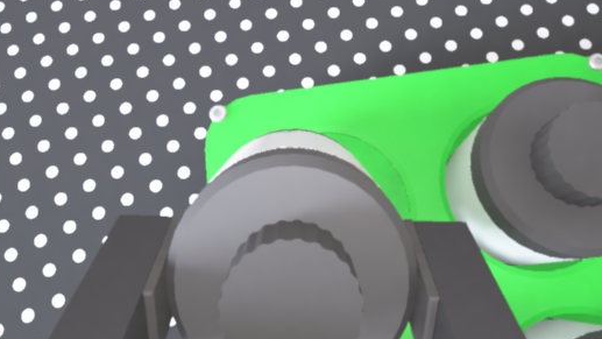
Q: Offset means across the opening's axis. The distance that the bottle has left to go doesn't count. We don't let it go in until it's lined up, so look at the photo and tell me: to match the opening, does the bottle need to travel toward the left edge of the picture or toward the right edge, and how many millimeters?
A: Toward the right edge, 10 mm
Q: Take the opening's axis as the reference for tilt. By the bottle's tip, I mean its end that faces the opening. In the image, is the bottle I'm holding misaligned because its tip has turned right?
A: No
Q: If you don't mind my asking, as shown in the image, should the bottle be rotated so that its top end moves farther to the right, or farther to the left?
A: Its top end should move 3.6° farther to the left.
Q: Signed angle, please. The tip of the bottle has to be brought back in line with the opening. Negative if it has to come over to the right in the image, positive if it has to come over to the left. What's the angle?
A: -3.6°
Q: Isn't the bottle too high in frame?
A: Yes
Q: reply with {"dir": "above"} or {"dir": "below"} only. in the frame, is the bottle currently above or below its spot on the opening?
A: {"dir": "above"}
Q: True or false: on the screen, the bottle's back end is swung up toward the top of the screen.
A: False
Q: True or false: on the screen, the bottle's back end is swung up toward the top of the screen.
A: False
